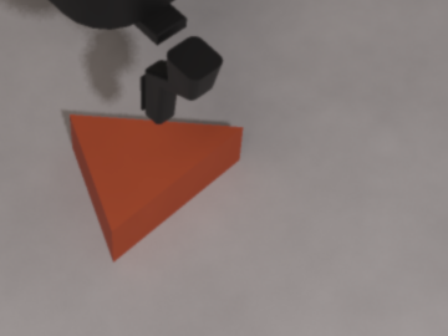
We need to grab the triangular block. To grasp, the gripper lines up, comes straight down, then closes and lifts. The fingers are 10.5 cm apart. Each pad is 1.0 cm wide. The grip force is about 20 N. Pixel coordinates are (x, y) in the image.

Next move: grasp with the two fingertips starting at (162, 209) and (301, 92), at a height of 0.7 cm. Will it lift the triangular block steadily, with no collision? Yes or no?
No
